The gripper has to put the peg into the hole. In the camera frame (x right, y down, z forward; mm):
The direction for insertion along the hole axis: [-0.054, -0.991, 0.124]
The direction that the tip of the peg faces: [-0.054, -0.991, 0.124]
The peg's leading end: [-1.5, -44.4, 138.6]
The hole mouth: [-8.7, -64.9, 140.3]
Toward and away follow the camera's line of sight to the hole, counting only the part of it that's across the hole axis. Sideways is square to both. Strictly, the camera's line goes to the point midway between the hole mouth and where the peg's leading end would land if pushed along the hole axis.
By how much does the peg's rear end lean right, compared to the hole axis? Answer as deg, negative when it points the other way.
0.0
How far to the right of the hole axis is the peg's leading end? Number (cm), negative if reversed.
0.6
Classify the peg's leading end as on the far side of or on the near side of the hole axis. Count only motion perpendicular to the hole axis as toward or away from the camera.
far side
